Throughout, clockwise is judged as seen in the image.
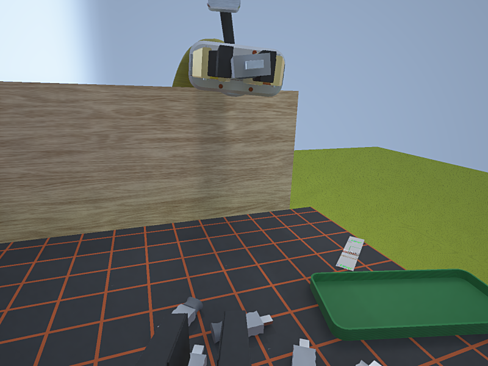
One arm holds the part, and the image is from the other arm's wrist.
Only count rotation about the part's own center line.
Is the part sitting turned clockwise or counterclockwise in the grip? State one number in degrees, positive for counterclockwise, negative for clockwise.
10
